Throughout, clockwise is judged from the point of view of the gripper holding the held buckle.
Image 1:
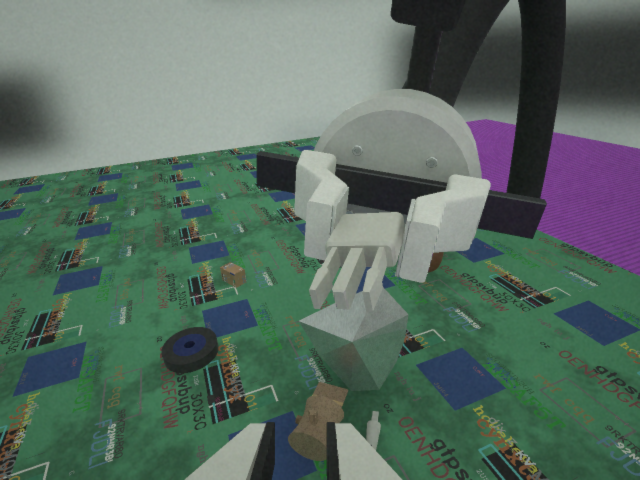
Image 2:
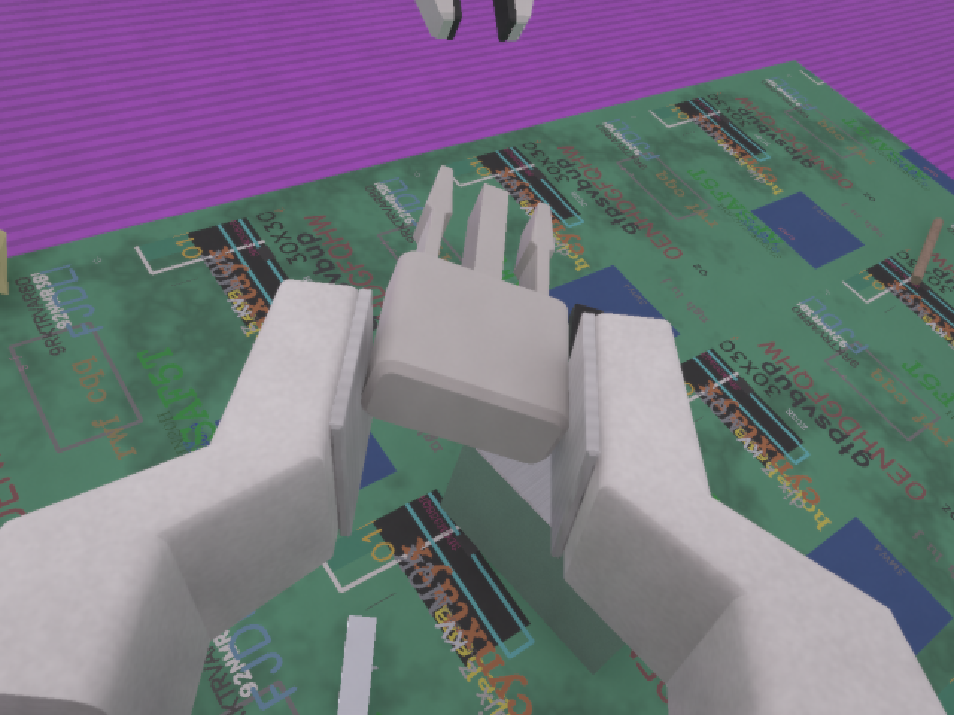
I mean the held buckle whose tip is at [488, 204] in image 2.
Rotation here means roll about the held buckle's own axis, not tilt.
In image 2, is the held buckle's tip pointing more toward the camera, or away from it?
away
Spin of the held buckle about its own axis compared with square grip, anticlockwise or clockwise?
clockwise
